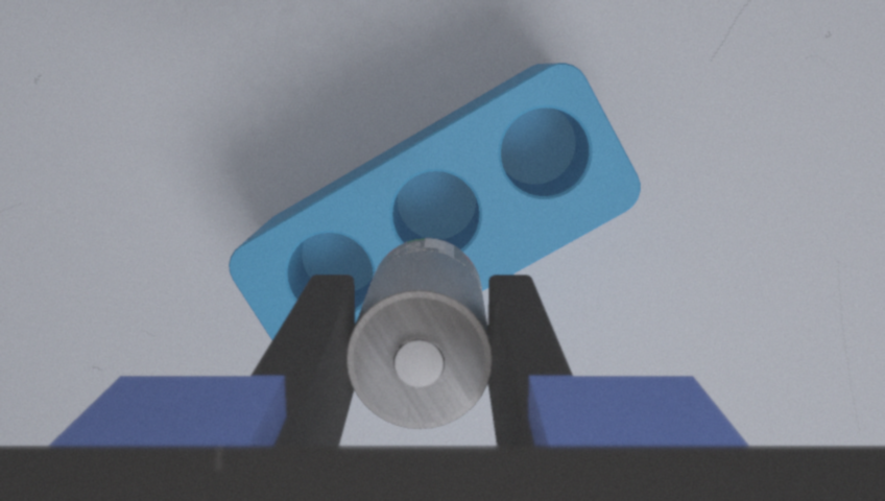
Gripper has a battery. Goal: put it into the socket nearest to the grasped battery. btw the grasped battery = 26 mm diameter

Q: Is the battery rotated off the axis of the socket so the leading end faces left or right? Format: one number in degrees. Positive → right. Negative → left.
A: 0

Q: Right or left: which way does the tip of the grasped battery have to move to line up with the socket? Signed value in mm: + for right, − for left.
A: 1.6

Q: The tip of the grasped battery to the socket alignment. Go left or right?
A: Right

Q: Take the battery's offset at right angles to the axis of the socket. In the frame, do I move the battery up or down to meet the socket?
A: up

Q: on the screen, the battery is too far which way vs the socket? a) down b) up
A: a

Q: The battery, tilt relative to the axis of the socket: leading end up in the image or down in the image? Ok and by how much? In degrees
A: Down, 1 degree

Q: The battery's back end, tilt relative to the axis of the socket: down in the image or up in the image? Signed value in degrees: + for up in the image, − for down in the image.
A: 1

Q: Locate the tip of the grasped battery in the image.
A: [426, 292]

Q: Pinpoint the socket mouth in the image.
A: [436, 215]

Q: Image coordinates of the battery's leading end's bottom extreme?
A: [426, 345]

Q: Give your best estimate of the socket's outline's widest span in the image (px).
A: 87 px

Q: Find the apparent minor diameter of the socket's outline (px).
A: 85 px

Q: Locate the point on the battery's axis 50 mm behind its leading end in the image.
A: [419, 361]

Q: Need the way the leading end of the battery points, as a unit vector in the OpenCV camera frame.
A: [0.01, -0.20, 0.98]

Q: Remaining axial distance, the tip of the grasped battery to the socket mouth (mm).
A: Can't tell exactly when looking along the axis: probably 64 to 92 mm. A side view would help.

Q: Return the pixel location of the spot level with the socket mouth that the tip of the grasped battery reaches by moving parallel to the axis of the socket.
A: [431, 234]
